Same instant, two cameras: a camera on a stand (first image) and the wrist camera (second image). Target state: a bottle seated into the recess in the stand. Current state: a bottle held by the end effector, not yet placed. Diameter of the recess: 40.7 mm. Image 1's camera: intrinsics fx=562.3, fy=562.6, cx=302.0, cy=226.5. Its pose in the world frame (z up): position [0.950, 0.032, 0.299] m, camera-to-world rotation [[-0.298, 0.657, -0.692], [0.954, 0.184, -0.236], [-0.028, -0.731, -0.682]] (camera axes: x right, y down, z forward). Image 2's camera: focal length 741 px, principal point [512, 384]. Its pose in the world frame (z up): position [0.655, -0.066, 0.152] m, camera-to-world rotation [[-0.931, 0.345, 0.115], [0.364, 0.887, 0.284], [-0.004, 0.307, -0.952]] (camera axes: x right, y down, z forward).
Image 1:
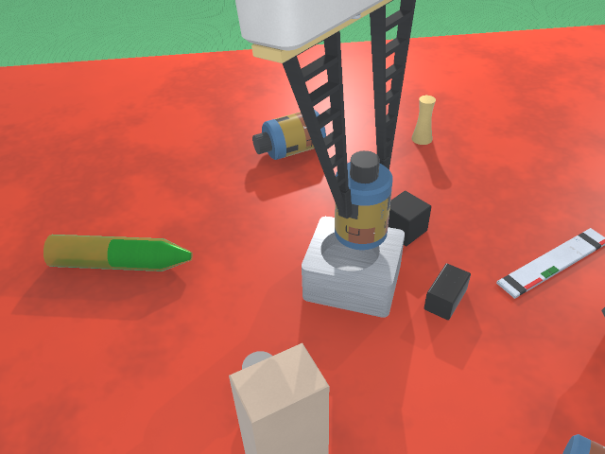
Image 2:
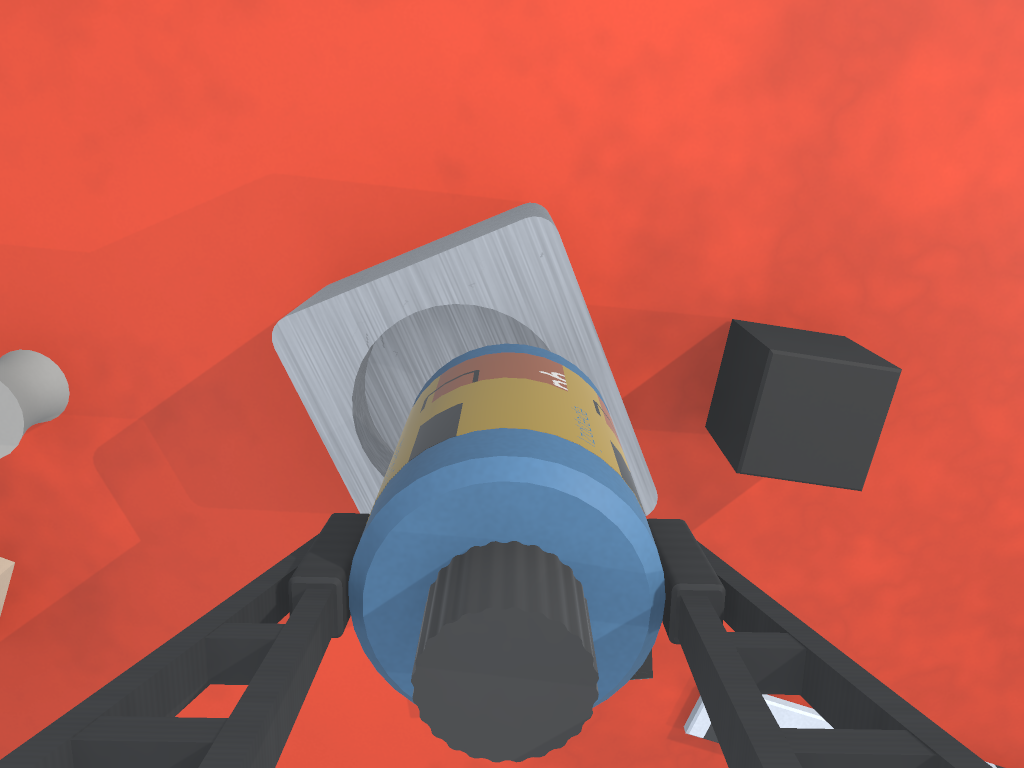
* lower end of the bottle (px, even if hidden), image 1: [360, 233]
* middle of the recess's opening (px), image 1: [350, 249]
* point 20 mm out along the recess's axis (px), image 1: [351, 228]
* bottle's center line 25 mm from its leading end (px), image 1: [362, 205]
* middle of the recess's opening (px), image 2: [460, 410]
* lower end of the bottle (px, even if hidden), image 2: [509, 439]
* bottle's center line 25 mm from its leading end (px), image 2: [508, 505]
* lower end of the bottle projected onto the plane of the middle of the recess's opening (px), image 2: [510, 420]
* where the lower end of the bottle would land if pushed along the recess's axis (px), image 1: [360, 243]
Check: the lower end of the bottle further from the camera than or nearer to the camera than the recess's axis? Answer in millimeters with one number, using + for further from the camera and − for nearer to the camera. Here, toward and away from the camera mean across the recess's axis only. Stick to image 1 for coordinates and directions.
+7
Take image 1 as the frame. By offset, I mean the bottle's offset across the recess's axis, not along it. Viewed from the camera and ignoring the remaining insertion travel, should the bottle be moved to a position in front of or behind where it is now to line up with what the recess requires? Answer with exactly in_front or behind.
in_front
